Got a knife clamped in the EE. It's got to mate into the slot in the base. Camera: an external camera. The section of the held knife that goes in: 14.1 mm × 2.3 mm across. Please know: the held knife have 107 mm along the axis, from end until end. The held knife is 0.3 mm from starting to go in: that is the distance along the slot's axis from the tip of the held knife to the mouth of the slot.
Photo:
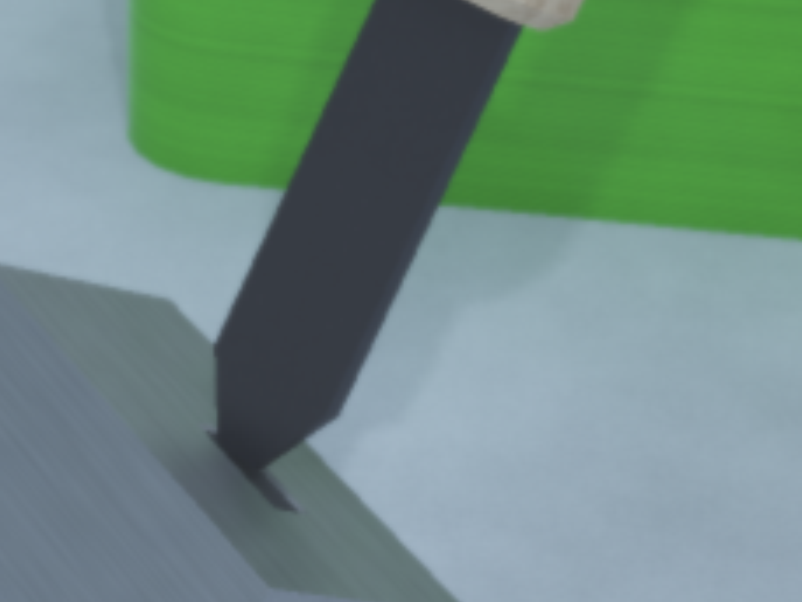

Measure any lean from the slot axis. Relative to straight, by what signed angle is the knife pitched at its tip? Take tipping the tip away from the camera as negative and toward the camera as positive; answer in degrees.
+5°
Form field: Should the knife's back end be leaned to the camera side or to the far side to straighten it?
The back end should be leaned 5° to the camera side.
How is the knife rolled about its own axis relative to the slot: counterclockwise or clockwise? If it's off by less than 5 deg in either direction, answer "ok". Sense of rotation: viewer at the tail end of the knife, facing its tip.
counterclockwise
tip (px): [240, 456]
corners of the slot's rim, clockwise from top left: [202, 425], [229, 430], [304, 511], [276, 507]
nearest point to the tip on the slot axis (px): [253, 465]
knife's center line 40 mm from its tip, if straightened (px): [418, 71]
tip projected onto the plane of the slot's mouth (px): [238, 459]
